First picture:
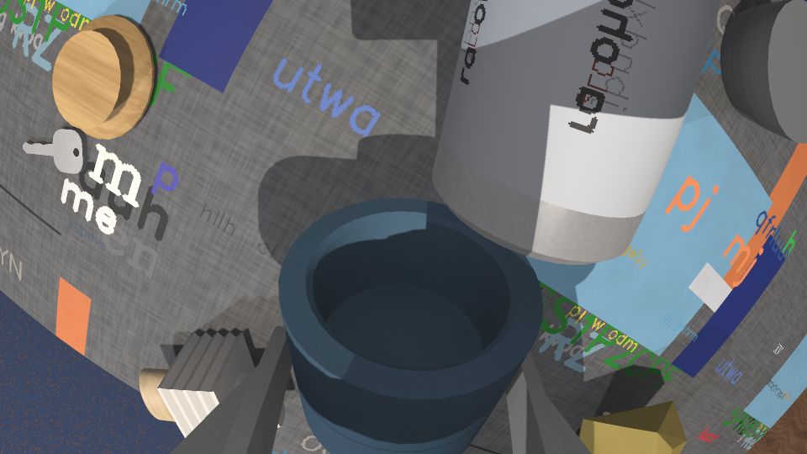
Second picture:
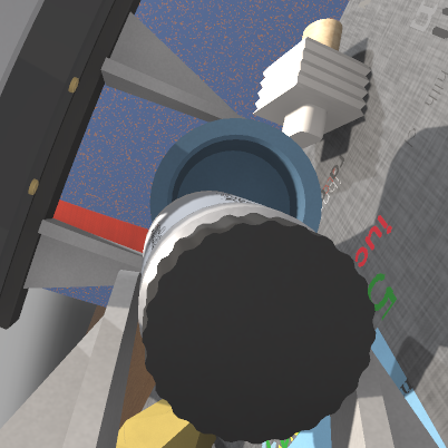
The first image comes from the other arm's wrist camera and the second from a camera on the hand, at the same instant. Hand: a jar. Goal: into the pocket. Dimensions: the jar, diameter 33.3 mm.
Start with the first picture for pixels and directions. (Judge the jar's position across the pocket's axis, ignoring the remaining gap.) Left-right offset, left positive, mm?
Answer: -16.6 mm
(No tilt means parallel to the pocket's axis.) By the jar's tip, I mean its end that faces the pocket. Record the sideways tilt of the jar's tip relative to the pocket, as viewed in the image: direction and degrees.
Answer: Left, 2.3°
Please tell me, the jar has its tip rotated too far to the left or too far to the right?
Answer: Too far to the left.
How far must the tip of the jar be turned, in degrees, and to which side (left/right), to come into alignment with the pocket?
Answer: 2.3 degrees, right
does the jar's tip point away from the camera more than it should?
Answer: no
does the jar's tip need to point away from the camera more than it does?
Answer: yes
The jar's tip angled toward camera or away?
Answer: toward
